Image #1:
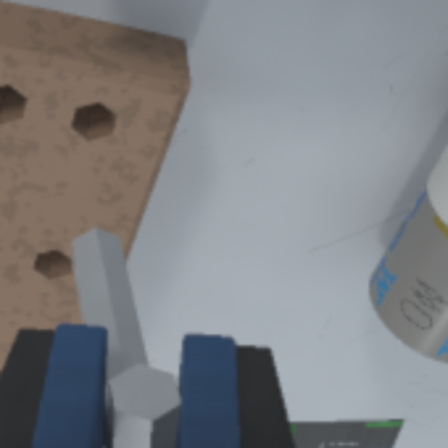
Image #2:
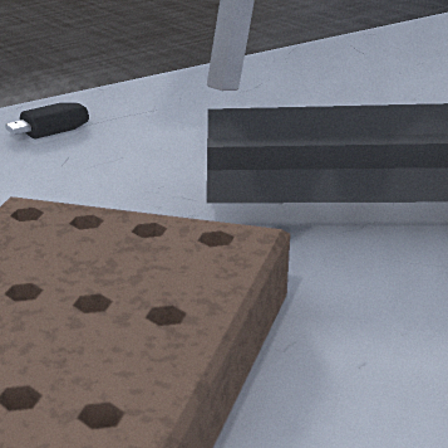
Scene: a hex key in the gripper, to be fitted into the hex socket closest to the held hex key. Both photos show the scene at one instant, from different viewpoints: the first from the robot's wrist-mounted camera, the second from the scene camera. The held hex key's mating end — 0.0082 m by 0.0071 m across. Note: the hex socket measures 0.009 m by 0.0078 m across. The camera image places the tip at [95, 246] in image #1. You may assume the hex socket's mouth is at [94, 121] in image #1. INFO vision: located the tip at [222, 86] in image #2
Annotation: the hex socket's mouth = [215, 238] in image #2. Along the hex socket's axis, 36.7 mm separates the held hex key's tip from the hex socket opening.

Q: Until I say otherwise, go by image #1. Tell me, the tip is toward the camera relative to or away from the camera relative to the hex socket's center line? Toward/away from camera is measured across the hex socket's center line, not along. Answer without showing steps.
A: toward

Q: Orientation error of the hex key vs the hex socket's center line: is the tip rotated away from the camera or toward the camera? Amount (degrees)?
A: 3° away

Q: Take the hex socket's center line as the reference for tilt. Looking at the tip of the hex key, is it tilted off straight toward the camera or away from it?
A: Away

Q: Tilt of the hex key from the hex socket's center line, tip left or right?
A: left

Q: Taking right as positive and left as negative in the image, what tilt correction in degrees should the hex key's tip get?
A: 8°
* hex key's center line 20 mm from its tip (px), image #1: [114, 342]
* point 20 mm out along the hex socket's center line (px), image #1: [92, 190]
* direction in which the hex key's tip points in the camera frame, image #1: [-0.16, -0.72, 0.68]
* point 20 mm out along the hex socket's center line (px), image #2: [217, 160]
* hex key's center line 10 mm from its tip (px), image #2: [230, 42]
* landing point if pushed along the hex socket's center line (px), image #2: [219, 233]
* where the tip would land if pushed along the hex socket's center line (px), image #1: [98, 109]
